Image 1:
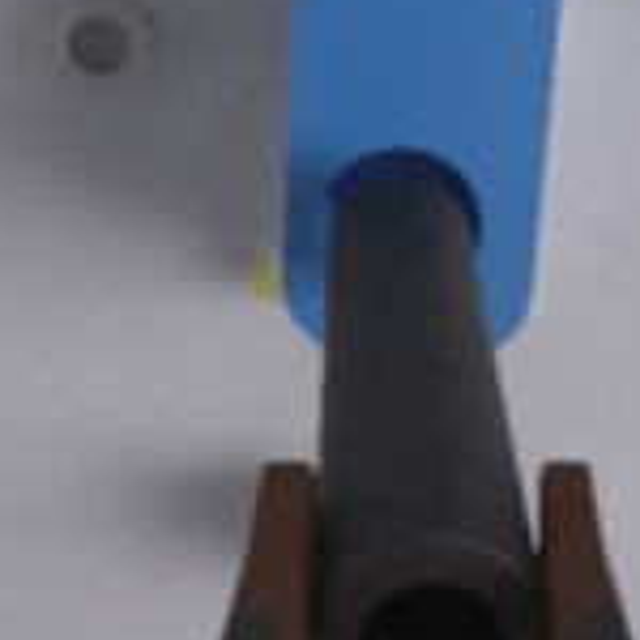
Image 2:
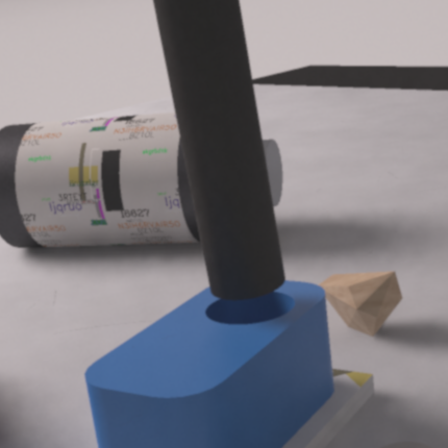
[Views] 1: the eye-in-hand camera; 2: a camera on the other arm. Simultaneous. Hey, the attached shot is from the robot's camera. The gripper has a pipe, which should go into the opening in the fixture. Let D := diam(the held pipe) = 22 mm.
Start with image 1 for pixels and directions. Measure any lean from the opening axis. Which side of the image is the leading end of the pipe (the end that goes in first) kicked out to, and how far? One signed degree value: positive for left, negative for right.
2°
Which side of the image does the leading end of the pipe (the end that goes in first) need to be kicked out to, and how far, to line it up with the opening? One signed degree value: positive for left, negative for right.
-2°
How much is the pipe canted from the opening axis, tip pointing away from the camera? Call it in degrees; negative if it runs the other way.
4
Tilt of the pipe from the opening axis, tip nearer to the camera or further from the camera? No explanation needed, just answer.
further
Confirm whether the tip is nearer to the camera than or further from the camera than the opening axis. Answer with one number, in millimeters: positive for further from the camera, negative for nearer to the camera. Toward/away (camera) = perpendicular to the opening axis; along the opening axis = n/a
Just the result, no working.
0
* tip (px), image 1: (399, 245)
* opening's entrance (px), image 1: (399, 226)
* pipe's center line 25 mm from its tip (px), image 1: (404, 303)
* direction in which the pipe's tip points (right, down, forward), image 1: [-0.04, -0.21, 0.98]
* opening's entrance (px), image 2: (249, 307)
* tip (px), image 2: (247, 284)
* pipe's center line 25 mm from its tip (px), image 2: (233, 202)
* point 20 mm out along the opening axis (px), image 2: (242, 241)
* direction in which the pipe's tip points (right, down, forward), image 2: [0.18, 0.92, 0.36]
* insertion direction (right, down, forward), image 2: [0.12, 0.94, 0.32]
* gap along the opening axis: 7 mm
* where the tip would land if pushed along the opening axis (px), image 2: (250, 306)
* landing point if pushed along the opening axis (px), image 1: (399, 228)
